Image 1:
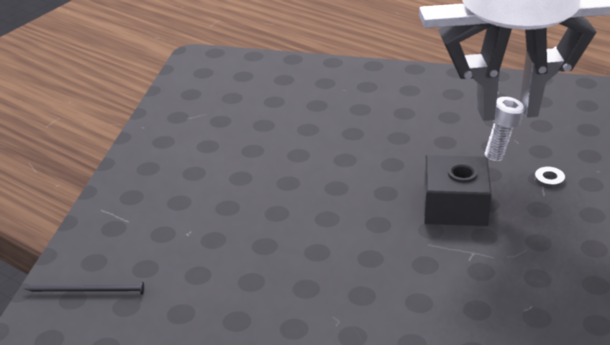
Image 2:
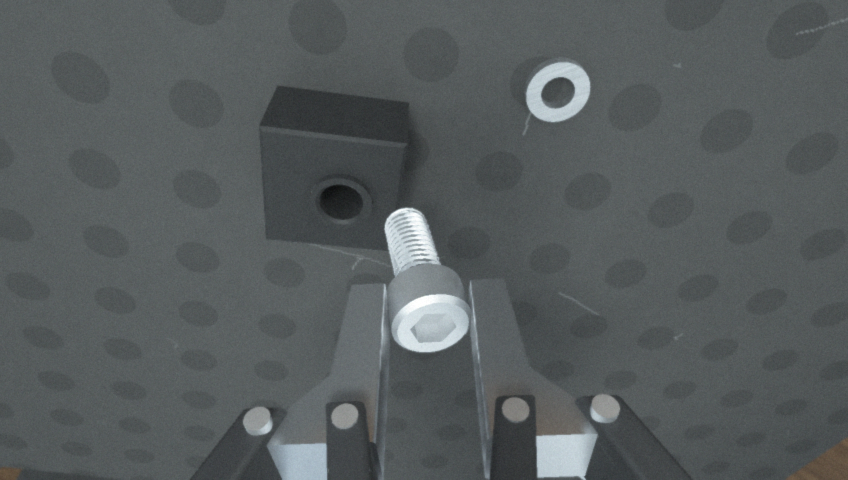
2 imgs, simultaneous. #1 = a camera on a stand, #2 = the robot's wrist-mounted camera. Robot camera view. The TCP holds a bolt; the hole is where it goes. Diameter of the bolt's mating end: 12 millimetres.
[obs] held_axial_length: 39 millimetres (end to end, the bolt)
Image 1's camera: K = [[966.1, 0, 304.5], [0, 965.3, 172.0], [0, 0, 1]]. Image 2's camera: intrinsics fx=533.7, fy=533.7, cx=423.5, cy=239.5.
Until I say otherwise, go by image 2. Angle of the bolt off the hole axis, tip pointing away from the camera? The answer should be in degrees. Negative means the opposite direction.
2

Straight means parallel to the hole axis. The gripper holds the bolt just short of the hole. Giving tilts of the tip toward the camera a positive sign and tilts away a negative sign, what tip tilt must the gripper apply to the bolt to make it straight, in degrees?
+2°

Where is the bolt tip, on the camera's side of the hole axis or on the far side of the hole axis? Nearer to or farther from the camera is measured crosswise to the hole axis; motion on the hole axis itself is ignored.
camera's side

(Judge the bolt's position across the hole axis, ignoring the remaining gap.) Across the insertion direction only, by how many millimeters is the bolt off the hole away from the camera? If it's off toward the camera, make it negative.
-3.2 mm

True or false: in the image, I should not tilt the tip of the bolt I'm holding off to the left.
True

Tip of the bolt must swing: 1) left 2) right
2

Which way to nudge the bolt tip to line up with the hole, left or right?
left

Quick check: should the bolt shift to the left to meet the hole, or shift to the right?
It should shift to the left.
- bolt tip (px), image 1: (493, 156)
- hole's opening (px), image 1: (462, 171)
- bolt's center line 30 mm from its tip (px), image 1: (506, 115)
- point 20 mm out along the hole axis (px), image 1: (464, 145)
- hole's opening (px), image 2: (340, 204)
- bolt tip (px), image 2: (405, 224)
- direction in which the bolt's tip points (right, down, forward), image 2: [-0.19, -0.62, 0.76]
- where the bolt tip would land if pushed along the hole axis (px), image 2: (405, 202)
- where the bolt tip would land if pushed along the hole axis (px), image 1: (492, 169)

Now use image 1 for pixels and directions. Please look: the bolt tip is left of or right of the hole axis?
right

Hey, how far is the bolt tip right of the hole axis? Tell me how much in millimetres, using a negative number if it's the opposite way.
18.3
